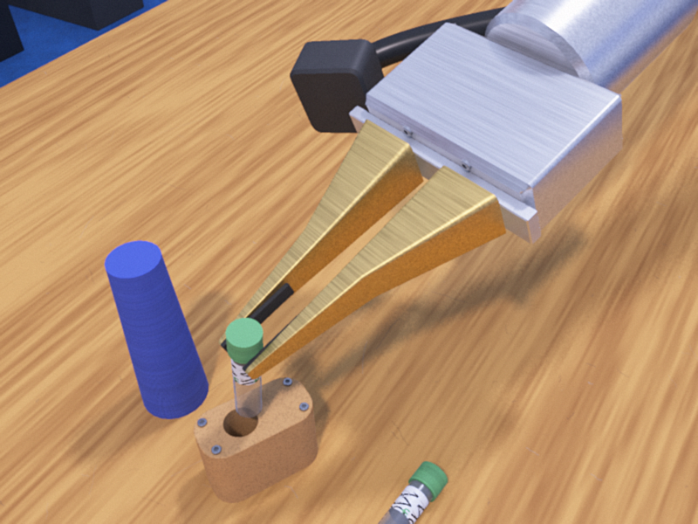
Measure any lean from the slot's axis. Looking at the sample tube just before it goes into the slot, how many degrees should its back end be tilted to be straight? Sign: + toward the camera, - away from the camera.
-7°
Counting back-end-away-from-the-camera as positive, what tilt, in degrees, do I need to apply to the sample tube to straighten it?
7 degrees
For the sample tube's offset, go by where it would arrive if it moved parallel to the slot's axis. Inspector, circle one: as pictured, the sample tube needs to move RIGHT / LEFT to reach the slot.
Left
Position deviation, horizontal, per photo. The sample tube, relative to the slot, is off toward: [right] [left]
Right
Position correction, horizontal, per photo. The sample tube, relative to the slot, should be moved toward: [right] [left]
Left
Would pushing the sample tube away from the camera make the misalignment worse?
Yes
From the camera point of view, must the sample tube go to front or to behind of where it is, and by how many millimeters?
To front, 1.5 mm
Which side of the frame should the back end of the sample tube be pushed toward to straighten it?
Left
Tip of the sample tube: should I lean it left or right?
Right.
